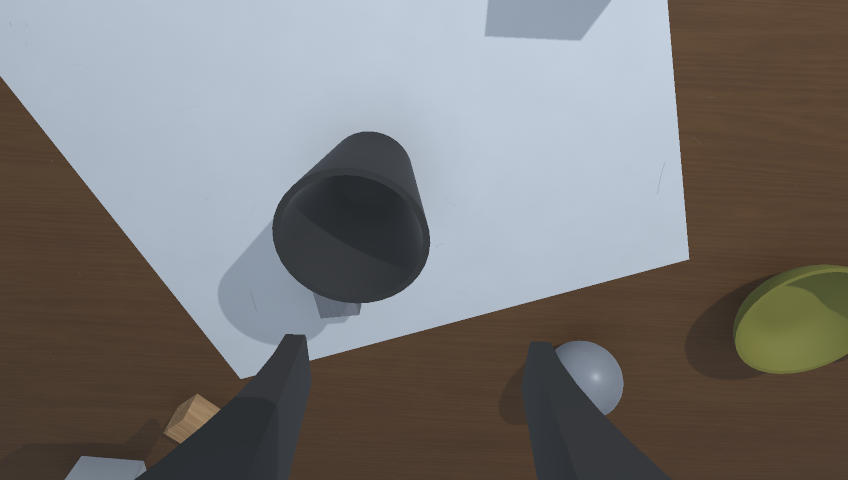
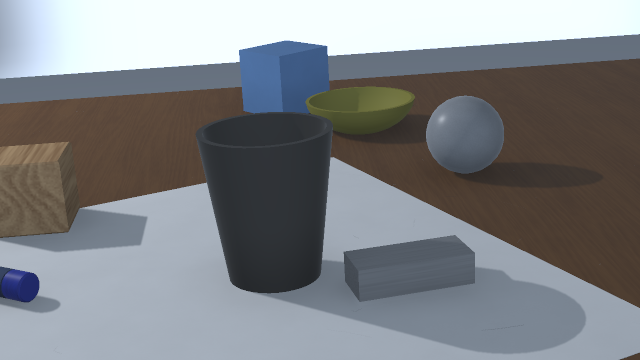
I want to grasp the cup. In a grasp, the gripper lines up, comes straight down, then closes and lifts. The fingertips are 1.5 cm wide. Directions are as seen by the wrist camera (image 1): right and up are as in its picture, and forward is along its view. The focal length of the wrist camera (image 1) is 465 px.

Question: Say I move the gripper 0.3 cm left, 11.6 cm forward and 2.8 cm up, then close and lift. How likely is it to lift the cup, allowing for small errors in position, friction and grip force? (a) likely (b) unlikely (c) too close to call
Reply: c
